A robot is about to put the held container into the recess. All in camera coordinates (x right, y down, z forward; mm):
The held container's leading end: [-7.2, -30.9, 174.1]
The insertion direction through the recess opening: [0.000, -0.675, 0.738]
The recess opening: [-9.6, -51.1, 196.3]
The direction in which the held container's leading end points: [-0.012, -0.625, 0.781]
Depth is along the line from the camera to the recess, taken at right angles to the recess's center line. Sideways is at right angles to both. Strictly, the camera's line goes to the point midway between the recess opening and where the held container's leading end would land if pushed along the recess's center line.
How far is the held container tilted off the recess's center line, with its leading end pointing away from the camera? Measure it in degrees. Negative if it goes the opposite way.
4
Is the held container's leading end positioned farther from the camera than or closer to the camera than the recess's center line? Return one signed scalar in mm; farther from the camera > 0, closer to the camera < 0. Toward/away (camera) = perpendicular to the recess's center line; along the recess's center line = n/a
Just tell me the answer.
-0.3
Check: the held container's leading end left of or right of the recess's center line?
right
